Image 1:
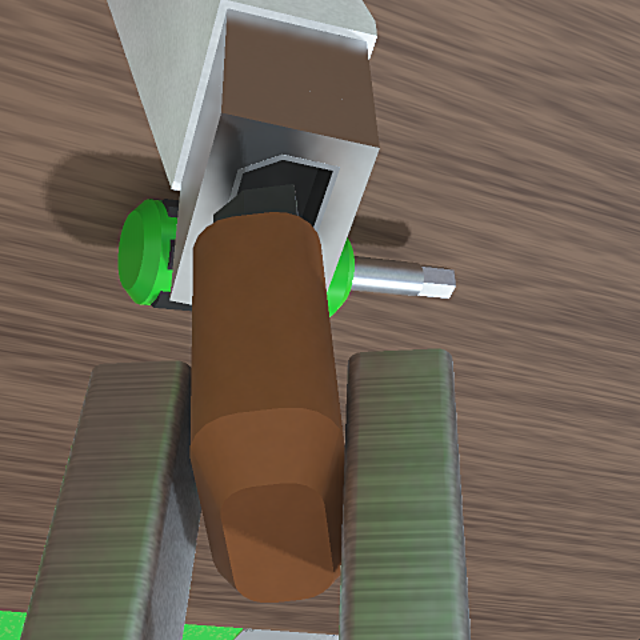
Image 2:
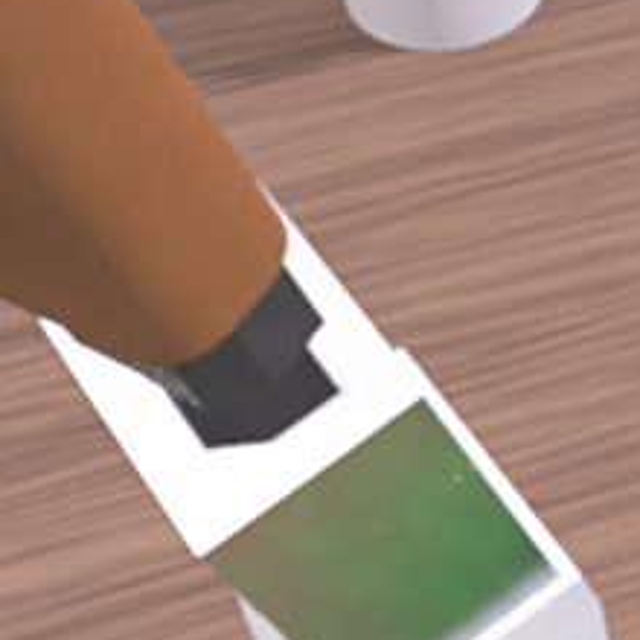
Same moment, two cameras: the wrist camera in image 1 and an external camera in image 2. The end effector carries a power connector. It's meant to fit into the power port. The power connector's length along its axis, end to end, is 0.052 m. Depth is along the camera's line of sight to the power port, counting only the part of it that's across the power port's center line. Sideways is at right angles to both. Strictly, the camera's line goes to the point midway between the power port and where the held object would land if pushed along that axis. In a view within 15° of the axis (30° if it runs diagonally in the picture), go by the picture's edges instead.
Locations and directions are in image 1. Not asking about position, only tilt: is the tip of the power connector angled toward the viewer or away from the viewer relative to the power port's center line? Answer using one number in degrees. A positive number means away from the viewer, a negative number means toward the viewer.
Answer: 0
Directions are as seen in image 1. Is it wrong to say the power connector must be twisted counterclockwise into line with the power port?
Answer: Yes
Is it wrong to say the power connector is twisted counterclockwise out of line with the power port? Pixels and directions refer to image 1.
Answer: No
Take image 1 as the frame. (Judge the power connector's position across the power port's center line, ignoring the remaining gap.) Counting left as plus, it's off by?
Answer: 1.1 mm
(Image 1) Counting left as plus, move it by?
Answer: -1.1 mm
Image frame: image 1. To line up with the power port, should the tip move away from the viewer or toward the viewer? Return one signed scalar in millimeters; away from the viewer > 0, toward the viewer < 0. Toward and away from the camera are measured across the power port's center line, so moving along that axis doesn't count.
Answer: -0.8
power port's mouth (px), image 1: (270, 227)
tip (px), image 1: (262, 254)
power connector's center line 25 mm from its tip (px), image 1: (269, 376)
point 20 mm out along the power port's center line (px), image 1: (270, 318)
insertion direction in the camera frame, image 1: [-0.02, -0.61, 0.79]
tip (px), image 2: (187, 329)
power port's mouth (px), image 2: (223, 351)
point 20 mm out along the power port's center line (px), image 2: (92, 201)
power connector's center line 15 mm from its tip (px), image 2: (91, 208)
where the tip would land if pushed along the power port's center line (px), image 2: (220, 365)
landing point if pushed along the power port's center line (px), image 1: (262, 232)
